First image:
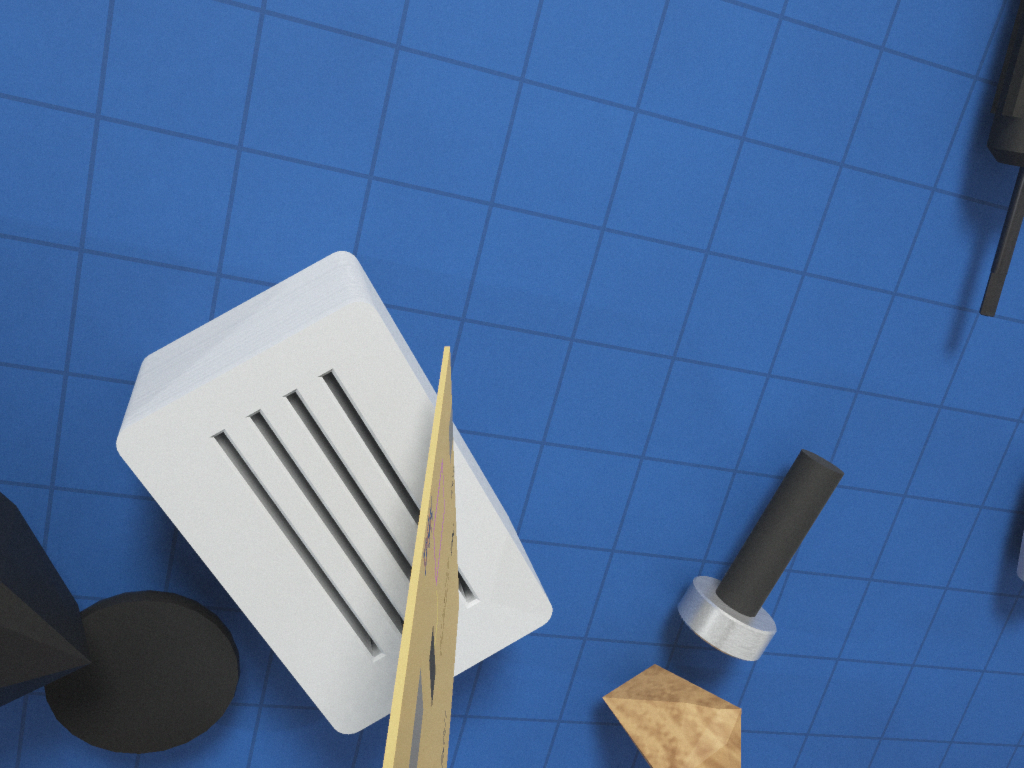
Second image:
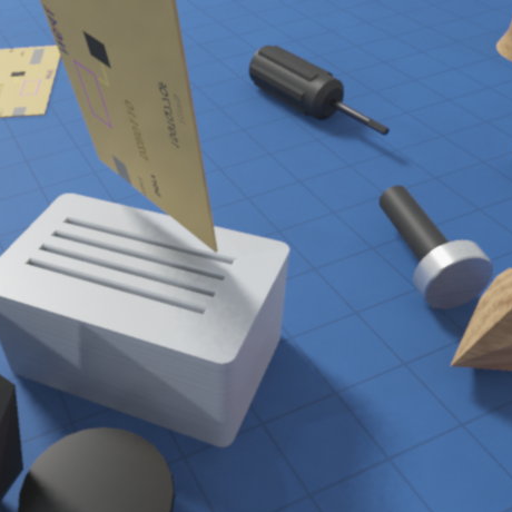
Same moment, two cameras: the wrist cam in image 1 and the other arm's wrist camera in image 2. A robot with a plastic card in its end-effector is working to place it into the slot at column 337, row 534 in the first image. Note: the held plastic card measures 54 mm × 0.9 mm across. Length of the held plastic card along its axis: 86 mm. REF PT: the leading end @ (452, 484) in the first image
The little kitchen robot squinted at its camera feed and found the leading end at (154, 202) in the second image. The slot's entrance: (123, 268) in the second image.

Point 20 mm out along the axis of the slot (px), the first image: (346, 595)
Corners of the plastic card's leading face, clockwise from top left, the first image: (444, 353), (450, 353), (459, 598), (454, 598)
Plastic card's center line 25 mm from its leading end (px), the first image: (443, 577)
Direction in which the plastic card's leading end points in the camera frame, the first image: [0.00, -0.47, 0.88]
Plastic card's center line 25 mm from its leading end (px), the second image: (136, 139)
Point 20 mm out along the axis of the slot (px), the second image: (114, 209)
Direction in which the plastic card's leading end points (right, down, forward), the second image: [0.17, 0.47, 0.87]
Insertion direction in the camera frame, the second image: [0.06, 0.68, 0.73]
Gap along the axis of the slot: 6.9 mm
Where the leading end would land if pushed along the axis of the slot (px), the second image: (156, 221)
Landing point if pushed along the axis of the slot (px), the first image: (445, 467)
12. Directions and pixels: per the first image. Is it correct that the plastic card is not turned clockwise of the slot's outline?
No
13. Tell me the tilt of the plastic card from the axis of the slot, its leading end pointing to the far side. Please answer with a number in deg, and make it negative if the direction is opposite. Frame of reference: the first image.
-4.7
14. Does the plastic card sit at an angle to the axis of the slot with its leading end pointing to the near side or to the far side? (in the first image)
Near side
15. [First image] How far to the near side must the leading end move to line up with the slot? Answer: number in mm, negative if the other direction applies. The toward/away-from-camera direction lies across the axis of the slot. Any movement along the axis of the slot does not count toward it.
-7.2
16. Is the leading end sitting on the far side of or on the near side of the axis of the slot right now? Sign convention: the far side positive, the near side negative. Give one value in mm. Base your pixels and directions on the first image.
-7.2
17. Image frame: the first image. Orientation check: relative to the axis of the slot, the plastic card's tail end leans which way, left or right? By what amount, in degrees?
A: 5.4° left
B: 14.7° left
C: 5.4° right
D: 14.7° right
B
